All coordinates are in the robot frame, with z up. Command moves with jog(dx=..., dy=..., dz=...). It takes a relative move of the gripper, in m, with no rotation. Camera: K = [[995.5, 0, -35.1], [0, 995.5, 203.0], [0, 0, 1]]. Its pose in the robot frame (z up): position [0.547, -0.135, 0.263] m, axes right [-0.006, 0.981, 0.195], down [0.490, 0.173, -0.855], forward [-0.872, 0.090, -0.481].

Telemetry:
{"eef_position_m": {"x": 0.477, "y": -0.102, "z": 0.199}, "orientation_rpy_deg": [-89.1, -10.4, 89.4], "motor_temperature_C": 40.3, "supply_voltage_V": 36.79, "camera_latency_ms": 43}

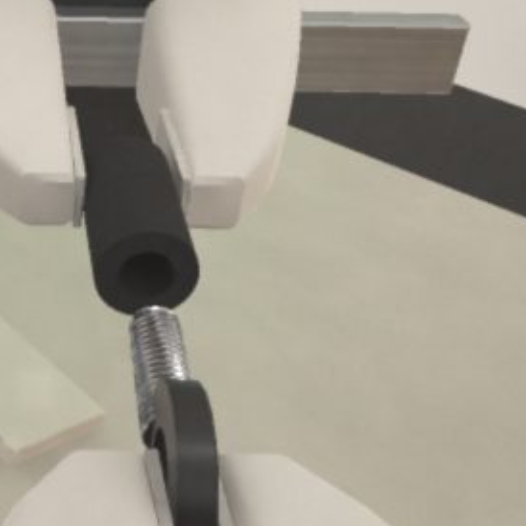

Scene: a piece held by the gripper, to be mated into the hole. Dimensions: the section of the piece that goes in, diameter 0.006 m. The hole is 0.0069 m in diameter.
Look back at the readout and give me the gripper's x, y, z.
{"x": 0.477, "y": -0.102, "z": 0.199}

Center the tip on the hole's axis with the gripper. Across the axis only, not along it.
jog(dx=0.000, dy=0.000, dz=0.001)
